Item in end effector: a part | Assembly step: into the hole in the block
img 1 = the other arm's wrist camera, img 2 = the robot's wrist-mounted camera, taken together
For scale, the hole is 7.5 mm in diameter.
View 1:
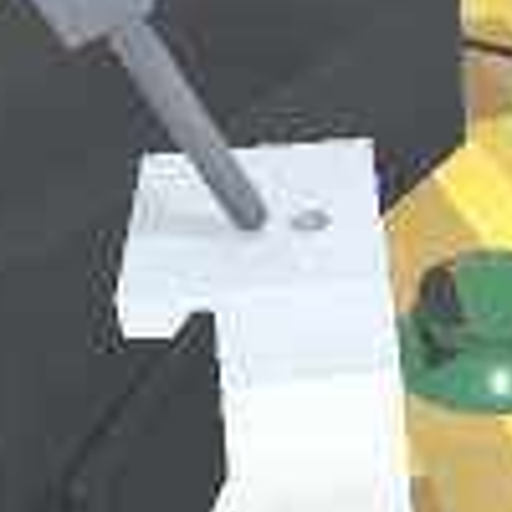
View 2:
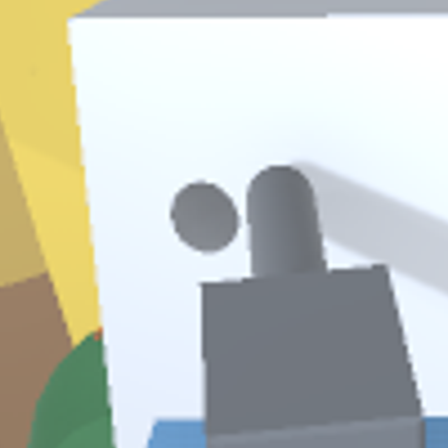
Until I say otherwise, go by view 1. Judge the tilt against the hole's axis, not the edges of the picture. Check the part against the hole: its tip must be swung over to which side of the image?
Left
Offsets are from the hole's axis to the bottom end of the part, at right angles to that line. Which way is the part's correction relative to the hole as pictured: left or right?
Right
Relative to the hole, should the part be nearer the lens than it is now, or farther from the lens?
Farther
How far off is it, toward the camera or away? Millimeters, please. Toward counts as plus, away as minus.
+3.1 mm
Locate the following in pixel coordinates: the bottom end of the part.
(258, 227)
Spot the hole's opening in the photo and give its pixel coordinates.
(309, 221)
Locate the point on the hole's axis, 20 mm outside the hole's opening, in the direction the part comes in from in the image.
(298, 124)
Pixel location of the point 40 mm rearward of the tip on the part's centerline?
(134, 40)
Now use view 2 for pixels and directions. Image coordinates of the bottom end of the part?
(278, 189)
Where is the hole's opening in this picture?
(204, 217)
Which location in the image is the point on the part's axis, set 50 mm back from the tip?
(304, 381)
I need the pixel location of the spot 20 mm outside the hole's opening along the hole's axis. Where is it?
(124, 280)
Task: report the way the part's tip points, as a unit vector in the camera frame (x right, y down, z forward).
[0.02, -0.42, 0.91]
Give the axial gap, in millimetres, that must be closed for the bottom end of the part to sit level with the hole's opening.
1.8 mm
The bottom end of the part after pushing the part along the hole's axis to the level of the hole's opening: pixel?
(285, 184)
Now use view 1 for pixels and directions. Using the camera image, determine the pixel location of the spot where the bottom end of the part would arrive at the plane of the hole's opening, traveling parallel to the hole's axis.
(259, 236)
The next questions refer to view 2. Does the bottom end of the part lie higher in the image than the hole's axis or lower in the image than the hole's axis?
Higher
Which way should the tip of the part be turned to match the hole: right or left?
Right
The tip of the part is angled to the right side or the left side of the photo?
It is angled to the left side.
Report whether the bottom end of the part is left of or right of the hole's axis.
Right
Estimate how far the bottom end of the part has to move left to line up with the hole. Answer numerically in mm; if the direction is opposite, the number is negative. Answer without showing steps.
8.6
